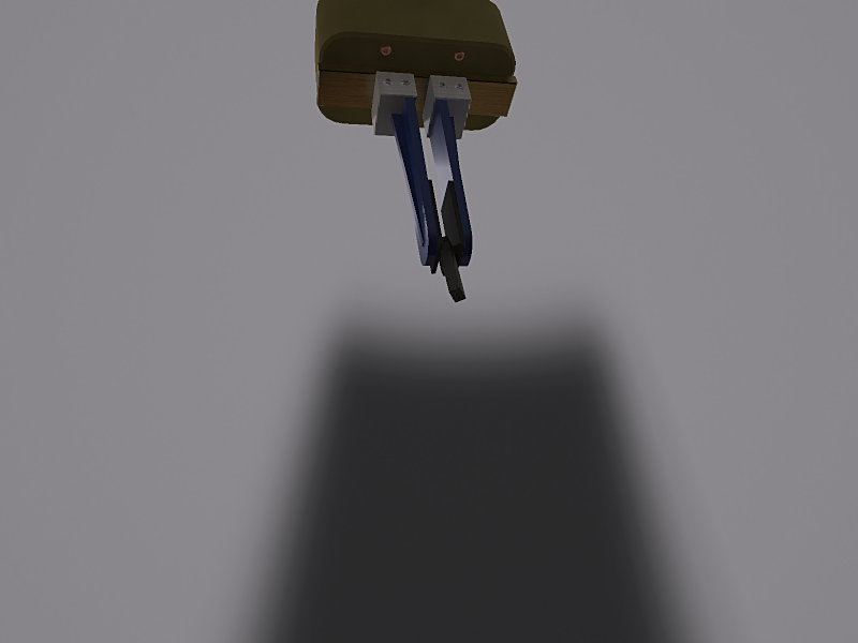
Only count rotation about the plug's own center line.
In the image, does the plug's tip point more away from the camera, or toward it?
toward
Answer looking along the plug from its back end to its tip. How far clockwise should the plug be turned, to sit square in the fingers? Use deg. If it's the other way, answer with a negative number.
-31.1
